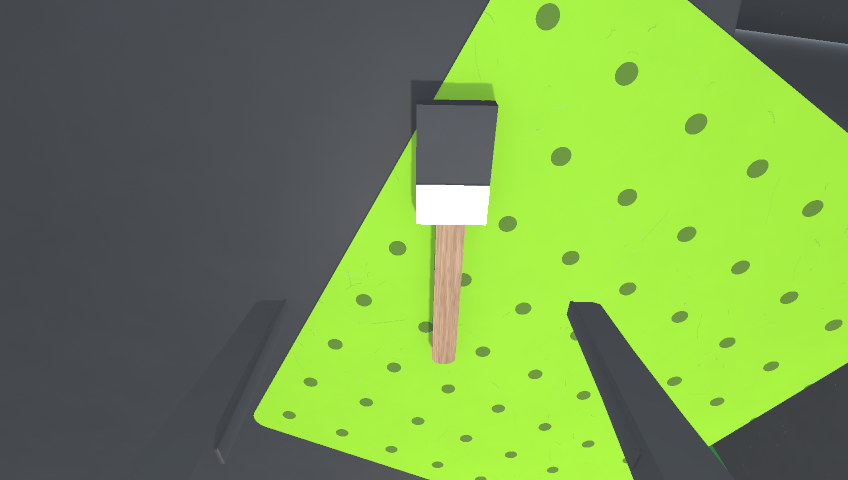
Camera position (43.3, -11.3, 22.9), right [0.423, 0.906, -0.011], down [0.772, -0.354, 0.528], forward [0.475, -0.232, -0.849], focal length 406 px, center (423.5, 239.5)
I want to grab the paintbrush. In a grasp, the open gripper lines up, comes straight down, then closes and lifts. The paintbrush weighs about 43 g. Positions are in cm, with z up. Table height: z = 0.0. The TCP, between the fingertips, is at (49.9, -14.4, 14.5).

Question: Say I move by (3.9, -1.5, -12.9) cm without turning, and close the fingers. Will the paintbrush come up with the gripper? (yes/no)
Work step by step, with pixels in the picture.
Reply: Open fingertips: (369, 215) and (496, 215)
Their height above the table: 1.5 cm
Way in: clear.
Between the pads: nothing. They close 0.2 cm short of it.
Answer: no
